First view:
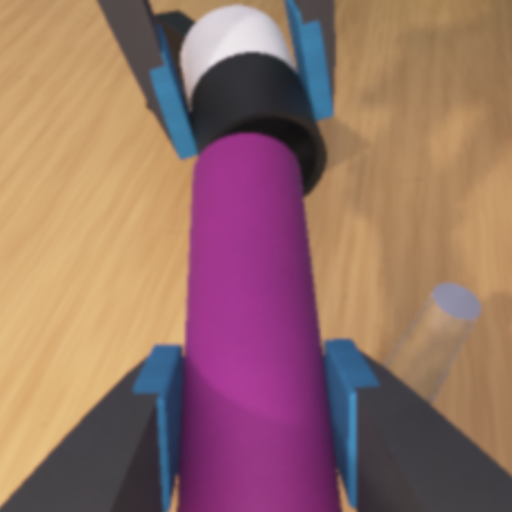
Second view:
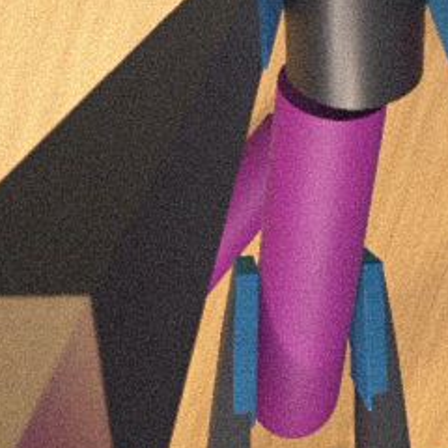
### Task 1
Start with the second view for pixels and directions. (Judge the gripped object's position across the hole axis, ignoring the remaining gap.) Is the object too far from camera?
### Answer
No

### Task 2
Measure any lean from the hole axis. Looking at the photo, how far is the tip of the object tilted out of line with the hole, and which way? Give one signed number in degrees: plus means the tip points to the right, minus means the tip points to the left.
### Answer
8°

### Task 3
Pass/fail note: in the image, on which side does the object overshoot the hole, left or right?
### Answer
Left
